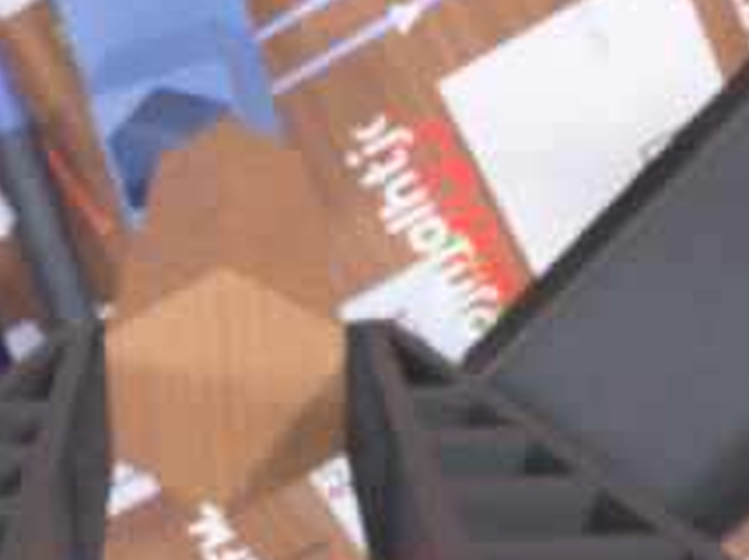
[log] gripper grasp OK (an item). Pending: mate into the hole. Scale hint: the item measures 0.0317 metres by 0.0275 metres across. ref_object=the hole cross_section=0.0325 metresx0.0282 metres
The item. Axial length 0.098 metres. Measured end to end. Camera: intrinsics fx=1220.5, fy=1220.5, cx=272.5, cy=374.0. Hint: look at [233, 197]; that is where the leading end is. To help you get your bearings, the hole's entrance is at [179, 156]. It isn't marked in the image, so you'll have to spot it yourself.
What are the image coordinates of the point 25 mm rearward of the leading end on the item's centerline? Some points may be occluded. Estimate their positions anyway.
[232, 232]

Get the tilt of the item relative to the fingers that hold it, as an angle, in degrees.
3

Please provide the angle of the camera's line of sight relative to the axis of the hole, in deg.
18

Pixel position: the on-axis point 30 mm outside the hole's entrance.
[179, 204]

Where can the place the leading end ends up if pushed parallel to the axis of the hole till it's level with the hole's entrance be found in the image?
[227, 144]

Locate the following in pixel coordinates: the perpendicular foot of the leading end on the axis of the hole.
[179, 212]

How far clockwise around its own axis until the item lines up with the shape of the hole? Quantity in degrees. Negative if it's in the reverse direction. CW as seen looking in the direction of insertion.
-14

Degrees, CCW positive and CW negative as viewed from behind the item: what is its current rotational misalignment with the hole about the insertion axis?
-14°

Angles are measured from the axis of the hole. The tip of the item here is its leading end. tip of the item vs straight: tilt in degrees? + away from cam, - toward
+6°

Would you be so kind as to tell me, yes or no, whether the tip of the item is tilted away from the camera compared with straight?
Yes

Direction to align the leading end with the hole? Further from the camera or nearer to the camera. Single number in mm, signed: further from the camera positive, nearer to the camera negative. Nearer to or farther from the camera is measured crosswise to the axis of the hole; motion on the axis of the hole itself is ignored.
2.4

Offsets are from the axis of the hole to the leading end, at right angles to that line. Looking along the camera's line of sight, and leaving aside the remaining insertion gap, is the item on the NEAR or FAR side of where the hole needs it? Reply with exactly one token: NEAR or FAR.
NEAR
